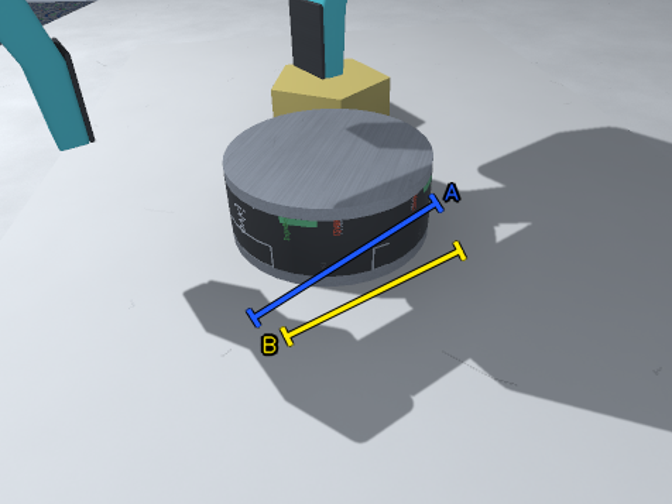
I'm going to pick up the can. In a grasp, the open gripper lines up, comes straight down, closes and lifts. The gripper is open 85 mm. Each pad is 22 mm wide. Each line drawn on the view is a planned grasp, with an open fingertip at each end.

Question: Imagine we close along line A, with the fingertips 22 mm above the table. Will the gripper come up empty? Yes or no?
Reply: Yes
